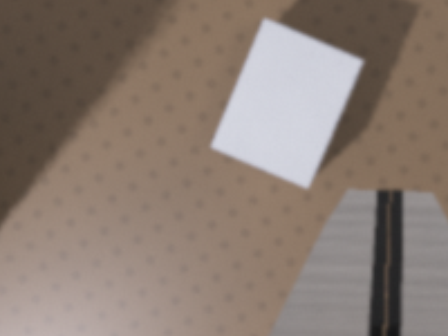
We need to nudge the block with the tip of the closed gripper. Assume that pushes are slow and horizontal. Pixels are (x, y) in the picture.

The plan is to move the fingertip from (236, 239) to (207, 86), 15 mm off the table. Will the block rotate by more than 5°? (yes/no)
yes
